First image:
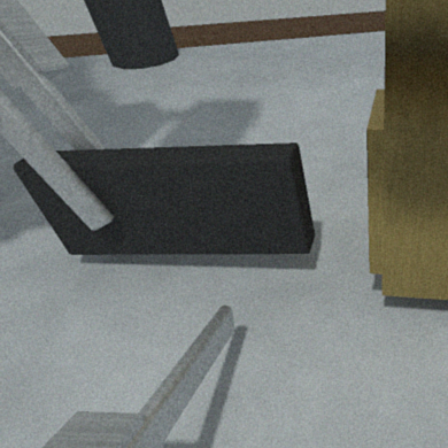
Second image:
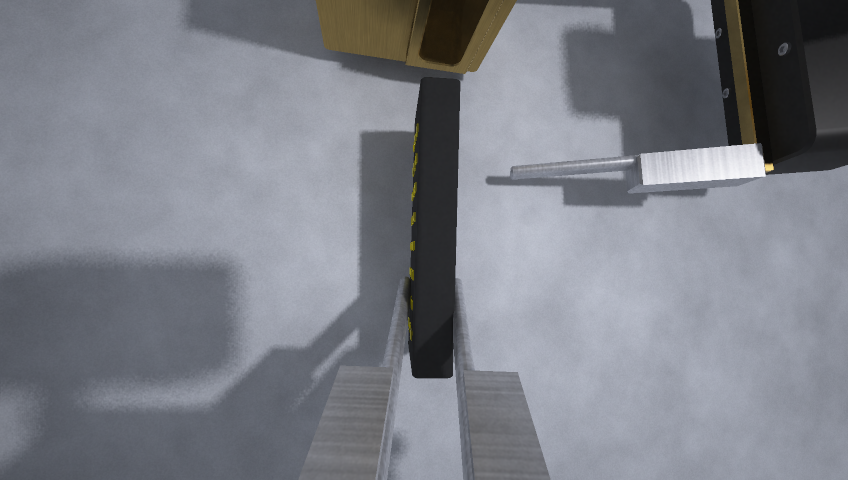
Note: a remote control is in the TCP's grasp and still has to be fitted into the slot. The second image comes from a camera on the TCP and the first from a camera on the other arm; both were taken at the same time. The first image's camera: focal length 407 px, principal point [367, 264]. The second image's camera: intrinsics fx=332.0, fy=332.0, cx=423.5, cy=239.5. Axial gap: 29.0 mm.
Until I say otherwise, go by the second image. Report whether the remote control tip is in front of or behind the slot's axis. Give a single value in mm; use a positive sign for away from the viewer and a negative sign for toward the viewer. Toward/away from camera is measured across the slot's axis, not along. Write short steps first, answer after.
The second image: leading end at [434, 103], slot at [451, 27]
The first image: leading end at [304, 201], slot at [372, 187]
Let g be the gap along the axis, d the offset away from the second image's camera, and s the offset to the right in the second image
s ≈ -5.8 mm
In the second image it looks 28.9 mm out along the axis: 0.79 g + 0.62 d + 0.01 s = 28.9
In the first image it looks 7.0 mm across the axis (down is positive): 0.93 d + 0.37 s = 7.0
Solving: g = 28.9 mm, d = 9.8 mm
Final answer: 9.8
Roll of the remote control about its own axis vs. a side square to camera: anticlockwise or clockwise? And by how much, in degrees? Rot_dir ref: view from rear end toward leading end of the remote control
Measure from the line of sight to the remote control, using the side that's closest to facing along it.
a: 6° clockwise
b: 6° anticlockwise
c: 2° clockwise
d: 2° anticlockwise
a
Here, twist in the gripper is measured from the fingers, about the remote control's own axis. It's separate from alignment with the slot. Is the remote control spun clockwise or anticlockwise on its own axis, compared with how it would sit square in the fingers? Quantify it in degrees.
clockwise, 6°
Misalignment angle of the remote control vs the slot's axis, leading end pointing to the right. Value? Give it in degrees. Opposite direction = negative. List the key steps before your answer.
Leading end at [434, 103]
50 mm back along its center line: [431, 213]
If it were straight, that would be at [429, 212]
The difference has a component of 2.0 px to the right
At about 2.25 px/mm, that's 2.0 / 2.25 = 0.9 mm
Its rear end leans asin(0.9 / 50) = 1° that way, so its leading end points to the left
Final answer: -1
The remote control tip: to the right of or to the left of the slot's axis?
left
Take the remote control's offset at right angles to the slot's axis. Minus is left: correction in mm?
5.8 mm
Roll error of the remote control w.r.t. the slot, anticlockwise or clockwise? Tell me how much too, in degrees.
anticlockwise, 5°
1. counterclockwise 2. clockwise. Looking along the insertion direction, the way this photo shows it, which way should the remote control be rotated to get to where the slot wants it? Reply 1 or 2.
2
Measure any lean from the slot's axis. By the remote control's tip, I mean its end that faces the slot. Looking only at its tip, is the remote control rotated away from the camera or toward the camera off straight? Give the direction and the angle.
Toward the camera, 4°
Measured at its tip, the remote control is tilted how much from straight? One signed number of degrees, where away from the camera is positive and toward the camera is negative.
-4°
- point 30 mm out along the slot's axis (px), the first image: [296, 183]
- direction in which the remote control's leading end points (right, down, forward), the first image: [0.99, 0.00, -0.11]
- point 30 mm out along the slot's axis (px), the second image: [448, 94]
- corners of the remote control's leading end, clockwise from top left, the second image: [422, 76], [459, 79], [443, 122], [415, 121]
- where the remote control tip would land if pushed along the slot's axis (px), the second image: [437, 43]
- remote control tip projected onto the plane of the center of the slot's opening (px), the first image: [373, 204]
